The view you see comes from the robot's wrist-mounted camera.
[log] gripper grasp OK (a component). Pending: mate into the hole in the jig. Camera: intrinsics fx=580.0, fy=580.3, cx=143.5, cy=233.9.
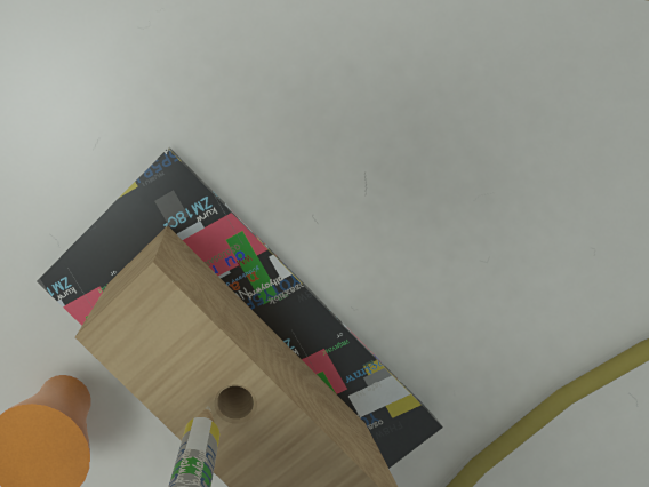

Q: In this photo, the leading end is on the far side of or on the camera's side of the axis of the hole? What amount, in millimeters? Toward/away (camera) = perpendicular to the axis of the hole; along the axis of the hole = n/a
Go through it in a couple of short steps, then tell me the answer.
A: Leading end at [208, 407], hole at [235, 404]
Gap along the axis ≈ 2.7 mm
Pushed straight in, it lands at [208, 402]
Its miss has a component of 1.8 px towards the camera
Scale that way ≈ 3.53 px/mm
Offset = 1.8 / 3.53 = 0.5 mm
Final answer: 0.5 mm to the camera's side
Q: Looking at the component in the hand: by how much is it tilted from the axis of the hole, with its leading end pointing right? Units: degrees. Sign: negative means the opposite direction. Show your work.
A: Leading end at [208, 407]
30 mm back along its center line: [192, 474]
If it were straight, that would be at [207, 476]
The difference has a component of 15.2 px left
At about 4.81 px/mm, that's 15.2 / 4.81 = 3.2 mm
Its rear end leans asin(3.2 / 30) = 6° that way, so its leading end points right
Final answer: 6
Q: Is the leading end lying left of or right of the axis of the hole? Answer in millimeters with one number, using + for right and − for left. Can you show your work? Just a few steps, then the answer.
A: Leading end at [208, 407], hole at [235, 404]
Gap along the axis ≈ 2.7 mm
Pushed straight in, it lands at [208, 402]
Its miss has a component of 27.3 px left
Scale that way ≈ 3.84 px/mm
Offset = 27.3 / 3.84 = 7.1 mm
Final answer: -7.1
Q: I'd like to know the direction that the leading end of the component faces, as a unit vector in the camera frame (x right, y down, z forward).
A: [0.21, -0.18, 0.96]
